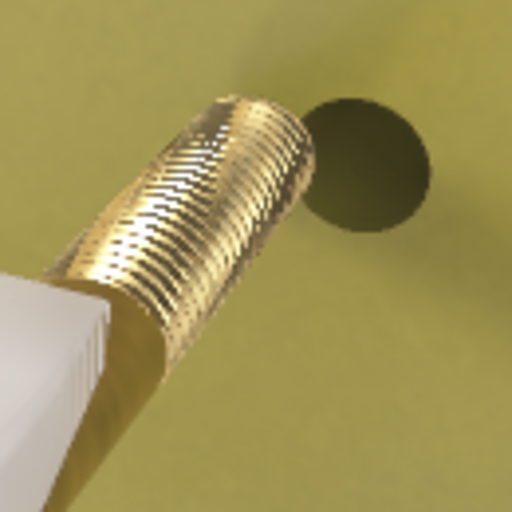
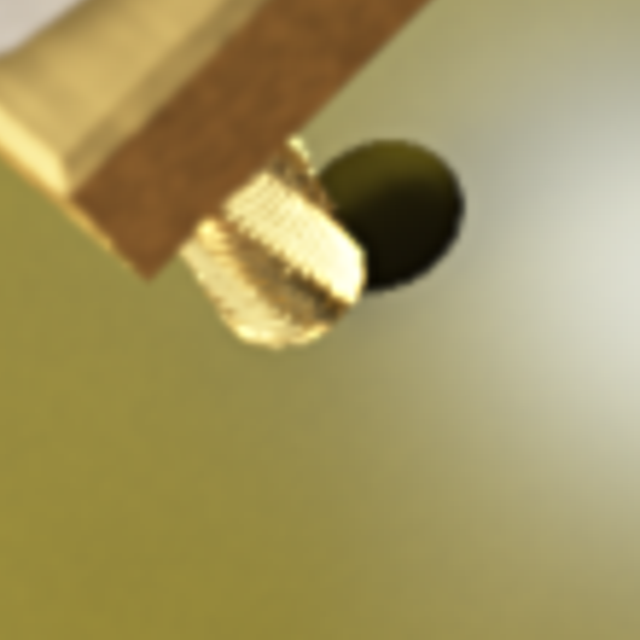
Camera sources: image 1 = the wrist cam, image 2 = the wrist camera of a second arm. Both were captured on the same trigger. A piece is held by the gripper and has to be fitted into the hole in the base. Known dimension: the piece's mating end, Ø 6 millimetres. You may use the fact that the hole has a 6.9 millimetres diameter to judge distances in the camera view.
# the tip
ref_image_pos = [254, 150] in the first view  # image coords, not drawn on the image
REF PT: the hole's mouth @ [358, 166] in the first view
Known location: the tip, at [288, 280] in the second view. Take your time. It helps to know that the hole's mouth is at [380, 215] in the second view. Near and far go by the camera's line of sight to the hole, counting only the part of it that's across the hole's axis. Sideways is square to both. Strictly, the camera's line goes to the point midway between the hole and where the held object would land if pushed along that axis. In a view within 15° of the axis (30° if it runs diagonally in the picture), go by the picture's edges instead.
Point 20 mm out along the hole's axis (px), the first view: [208, 322]
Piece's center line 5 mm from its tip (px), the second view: [257, 228]
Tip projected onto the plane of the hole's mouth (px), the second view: [298, 294]
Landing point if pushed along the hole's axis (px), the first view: [264, 142]
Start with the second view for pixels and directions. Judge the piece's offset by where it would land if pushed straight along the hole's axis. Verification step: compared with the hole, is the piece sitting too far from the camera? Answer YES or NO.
NO
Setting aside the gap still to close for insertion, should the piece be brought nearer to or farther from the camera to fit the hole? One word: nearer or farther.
farther
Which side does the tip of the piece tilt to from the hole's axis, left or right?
Left
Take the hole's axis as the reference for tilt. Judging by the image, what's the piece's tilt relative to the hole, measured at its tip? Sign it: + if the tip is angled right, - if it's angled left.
-3°
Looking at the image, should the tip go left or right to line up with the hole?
Right
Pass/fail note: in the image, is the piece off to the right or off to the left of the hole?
Off to the left
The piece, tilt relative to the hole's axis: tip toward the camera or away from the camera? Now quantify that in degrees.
Away, 3°
